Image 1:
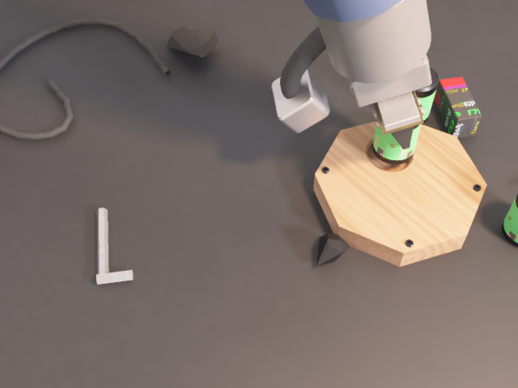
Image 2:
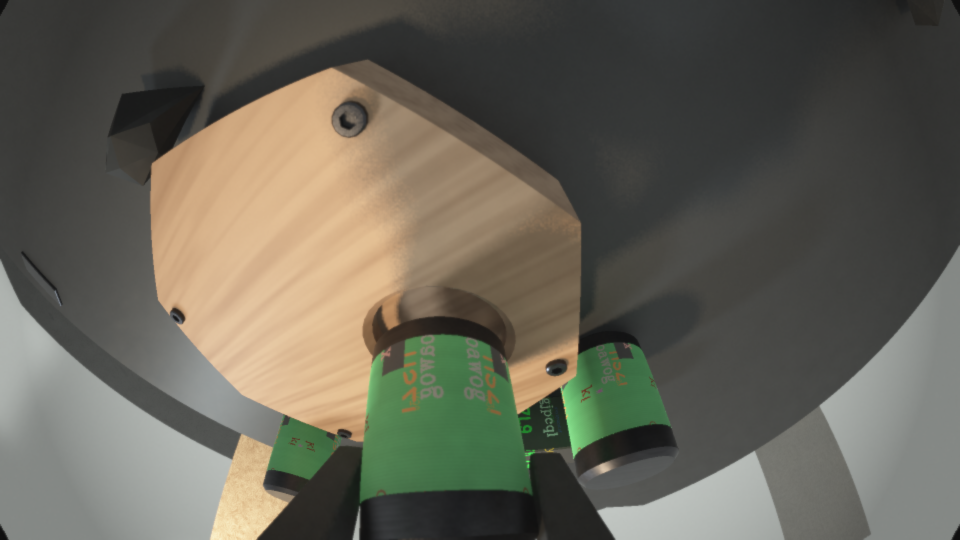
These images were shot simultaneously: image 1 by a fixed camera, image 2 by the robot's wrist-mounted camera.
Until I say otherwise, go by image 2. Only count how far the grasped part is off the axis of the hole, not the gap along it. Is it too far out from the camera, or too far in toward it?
Too far out from the camera, 2.4 mm.

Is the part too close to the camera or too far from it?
Too far

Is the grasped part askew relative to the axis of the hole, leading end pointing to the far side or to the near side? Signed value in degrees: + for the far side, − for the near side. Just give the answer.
0

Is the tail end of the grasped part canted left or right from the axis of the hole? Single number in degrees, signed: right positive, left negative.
+5

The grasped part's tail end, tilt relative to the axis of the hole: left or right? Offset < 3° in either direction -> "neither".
right

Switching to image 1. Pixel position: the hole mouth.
(389, 153)

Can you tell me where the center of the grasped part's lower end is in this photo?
(392, 151)

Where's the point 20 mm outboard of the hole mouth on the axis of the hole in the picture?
(393, 136)

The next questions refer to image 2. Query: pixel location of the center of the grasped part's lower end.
(439, 354)

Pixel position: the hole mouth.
(438, 344)

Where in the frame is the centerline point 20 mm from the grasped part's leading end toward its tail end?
(442, 430)

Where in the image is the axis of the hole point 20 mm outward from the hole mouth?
(432, 418)

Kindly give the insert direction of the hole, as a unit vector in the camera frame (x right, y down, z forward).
[-0.02, -0.62, 0.79]

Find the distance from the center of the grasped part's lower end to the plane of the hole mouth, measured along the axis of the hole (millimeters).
1.4 mm

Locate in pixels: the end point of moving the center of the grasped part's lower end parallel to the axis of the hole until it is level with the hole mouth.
(439, 350)

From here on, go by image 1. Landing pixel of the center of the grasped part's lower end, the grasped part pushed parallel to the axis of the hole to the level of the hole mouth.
(392, 152)

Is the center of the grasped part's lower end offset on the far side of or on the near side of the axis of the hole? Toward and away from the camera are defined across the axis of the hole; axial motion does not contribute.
far side

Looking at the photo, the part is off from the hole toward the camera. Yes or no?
No
